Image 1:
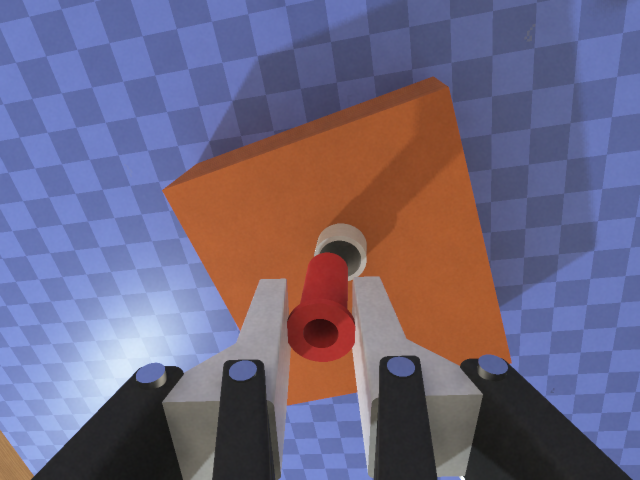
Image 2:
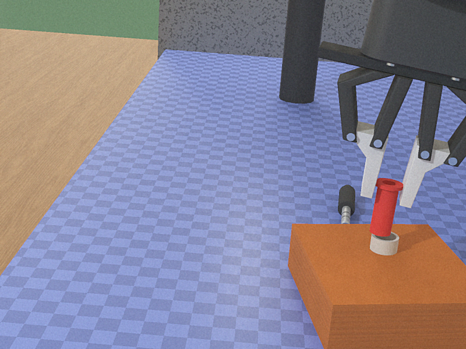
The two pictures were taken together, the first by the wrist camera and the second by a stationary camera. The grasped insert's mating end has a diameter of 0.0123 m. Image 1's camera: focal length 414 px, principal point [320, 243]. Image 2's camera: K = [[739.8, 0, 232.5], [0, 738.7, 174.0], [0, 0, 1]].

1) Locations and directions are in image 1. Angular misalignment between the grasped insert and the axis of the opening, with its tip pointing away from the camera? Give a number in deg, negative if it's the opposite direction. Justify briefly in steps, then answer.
If it were straight, the grasped insert would be seen about 31° from end-on
It's seen about 28° from end-on
Its back end leans 31 - 28 = 3° toward the camera, so its tip points away from the camera
Final answer: 3
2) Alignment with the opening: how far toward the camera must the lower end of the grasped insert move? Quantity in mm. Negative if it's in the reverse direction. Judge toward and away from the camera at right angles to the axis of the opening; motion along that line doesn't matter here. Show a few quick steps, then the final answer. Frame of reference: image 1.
Image 1: tip at [327, 270], opening at [340, 259]
Image 2: tip at [379, 232], opening at [385, 235]
Let g be the gap along the axis, d the offset away from image 1's camera, and s the offset to the right in image 1
s ≈ -3.2 mm
In image 1 it looks 3.9 mm out along the axis: 0.49 g + 0.87 d + 0.02 s = 3.9
In image 2 it looks 1.6 mm out along the axis: 0.92 g - 0.4 d - 0.04 s = 1.6
Solving: g = 2.9 mm, d = 2.9 mm
Final answer: 2.9
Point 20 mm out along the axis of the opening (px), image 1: [335, 297]
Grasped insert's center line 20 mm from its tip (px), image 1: [323, 307]
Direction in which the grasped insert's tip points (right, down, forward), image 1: [0.07, -0.41, 0.91]
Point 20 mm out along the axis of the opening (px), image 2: [390, 204]
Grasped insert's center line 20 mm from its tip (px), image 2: [385, 200]
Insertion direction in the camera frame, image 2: [-0.07, 0.93, 0.35]
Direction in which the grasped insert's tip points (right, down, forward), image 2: [-0.11, 0.94, 0.31]
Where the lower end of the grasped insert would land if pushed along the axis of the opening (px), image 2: [379, 236]
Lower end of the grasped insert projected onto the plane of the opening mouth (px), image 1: [328, 266]
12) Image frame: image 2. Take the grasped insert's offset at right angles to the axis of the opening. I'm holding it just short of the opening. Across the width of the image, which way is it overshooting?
To the left.
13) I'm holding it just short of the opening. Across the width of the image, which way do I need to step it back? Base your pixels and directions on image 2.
To the right.
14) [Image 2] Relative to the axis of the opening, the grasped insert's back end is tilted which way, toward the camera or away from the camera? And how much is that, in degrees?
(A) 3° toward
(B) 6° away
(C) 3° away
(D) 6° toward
C
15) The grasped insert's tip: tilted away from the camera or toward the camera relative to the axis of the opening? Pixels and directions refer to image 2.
Toward
